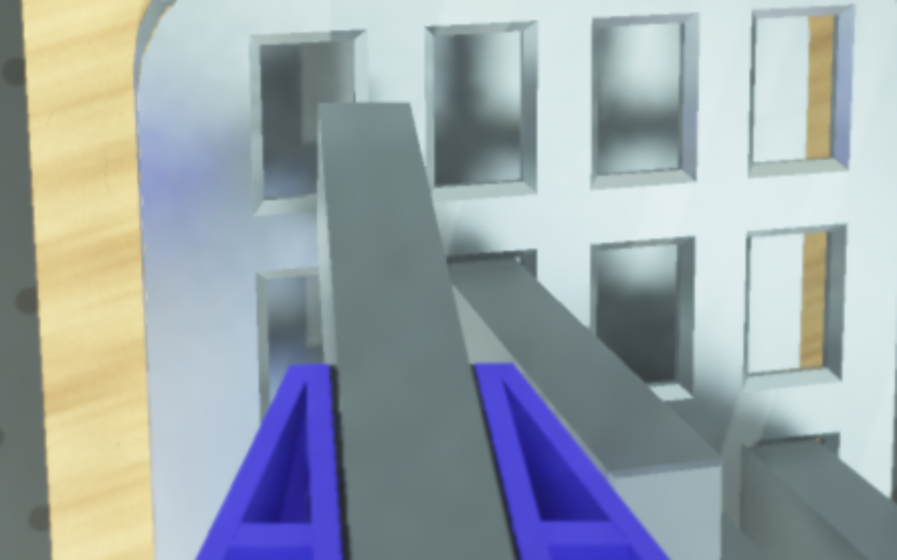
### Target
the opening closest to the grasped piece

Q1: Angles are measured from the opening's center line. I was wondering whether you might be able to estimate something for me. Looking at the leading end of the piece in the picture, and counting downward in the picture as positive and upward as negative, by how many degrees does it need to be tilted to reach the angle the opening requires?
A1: +16°
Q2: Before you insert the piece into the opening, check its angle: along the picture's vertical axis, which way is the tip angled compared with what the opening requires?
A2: Up
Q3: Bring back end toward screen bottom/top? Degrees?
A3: Toward screen top, 16°
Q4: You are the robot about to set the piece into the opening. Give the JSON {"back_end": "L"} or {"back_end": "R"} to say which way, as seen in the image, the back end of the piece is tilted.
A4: {"back_end": "L"}
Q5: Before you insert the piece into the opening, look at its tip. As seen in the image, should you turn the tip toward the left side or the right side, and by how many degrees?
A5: The left side, 8 degrees
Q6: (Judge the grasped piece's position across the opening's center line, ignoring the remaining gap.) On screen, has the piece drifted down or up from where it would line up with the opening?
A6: Down
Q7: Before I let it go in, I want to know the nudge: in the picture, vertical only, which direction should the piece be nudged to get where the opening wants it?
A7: Up
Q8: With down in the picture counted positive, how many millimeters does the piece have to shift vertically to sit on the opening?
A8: -4.6 mm
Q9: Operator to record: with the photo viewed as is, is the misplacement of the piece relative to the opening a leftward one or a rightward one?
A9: Rightward
